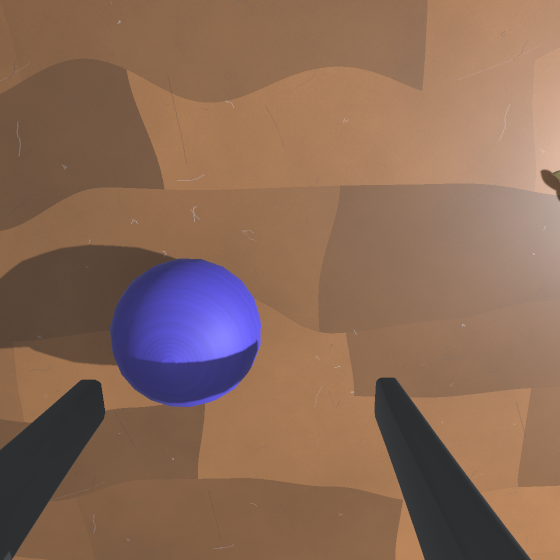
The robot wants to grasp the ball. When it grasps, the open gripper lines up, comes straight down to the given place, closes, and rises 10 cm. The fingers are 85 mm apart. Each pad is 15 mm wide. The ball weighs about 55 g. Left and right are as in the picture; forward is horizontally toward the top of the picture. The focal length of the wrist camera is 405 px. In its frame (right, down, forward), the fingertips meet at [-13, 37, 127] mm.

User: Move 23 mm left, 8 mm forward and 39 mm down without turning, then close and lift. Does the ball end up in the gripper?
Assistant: Yes
